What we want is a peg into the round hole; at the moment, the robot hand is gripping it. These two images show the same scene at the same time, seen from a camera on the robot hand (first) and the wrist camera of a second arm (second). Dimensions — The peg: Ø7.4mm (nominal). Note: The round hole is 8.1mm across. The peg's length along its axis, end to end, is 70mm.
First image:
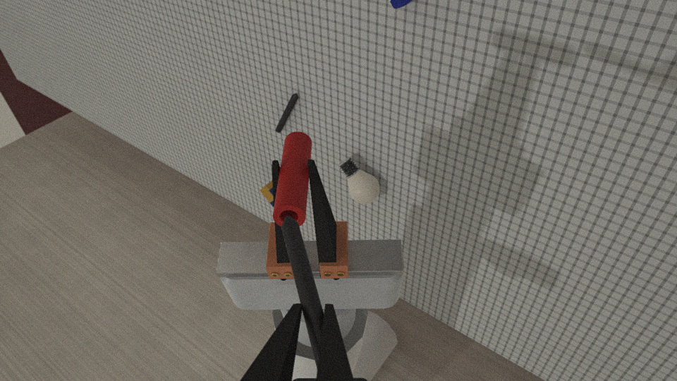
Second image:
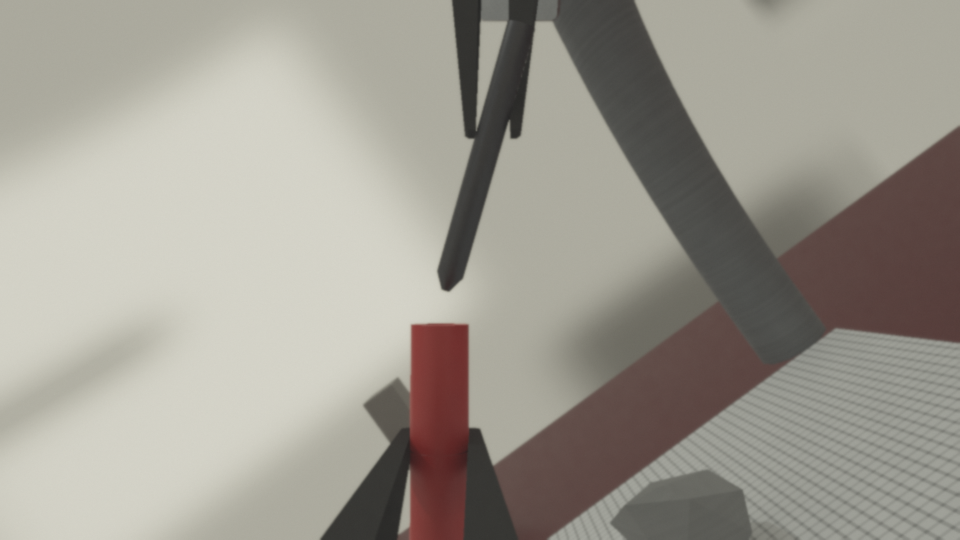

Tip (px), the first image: x=287, y=217
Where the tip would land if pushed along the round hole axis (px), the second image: x=445, y=322
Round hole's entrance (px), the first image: x=289, y=217
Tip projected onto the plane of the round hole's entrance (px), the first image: x=289, y=203
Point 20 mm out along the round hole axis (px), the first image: x=284, y=251
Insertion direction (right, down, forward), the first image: [0.01, -0.67, 0.74]

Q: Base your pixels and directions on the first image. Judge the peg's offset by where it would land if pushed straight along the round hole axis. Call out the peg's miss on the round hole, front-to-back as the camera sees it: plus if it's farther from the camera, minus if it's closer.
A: -8.4 mm
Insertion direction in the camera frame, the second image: [0.00, 1.00, -0.03]
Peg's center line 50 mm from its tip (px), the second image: x=498, y=105

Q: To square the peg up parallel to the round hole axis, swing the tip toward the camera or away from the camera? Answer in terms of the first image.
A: Away
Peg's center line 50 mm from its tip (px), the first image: x=316, y=325
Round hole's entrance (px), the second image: x=439, y=324
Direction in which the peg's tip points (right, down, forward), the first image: [-0.27, -0.75, 0.60]
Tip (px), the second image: x=445, y=290
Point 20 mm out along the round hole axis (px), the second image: x=439, y=245

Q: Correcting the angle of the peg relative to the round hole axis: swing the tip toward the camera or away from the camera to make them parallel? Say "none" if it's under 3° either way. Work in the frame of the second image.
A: Toward
